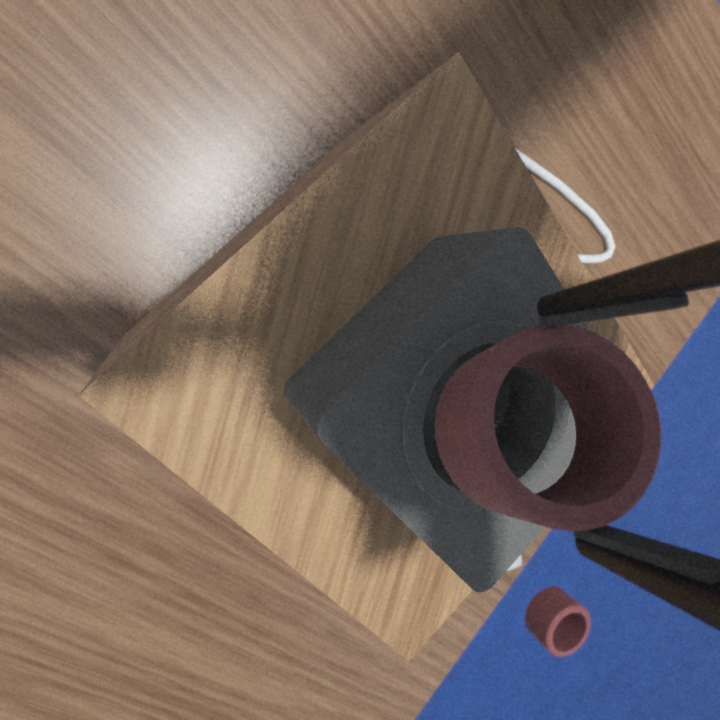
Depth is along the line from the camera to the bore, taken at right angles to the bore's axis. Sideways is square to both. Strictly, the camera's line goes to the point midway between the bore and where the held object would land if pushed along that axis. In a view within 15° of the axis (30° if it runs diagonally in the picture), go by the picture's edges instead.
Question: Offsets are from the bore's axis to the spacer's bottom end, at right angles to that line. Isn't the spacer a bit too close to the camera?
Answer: Yes
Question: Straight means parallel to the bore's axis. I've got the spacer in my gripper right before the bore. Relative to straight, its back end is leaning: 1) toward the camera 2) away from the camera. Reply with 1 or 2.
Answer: 1
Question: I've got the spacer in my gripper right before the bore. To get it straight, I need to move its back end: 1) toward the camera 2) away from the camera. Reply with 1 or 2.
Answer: 2
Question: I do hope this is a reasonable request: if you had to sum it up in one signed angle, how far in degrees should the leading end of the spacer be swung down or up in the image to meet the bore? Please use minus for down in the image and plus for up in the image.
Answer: +14°
